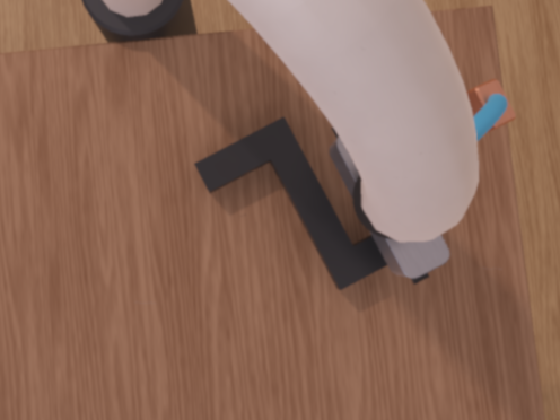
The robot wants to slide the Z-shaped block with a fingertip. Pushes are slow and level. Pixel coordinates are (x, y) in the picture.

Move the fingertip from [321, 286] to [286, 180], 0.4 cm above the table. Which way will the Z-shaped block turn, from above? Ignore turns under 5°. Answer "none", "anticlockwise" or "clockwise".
none
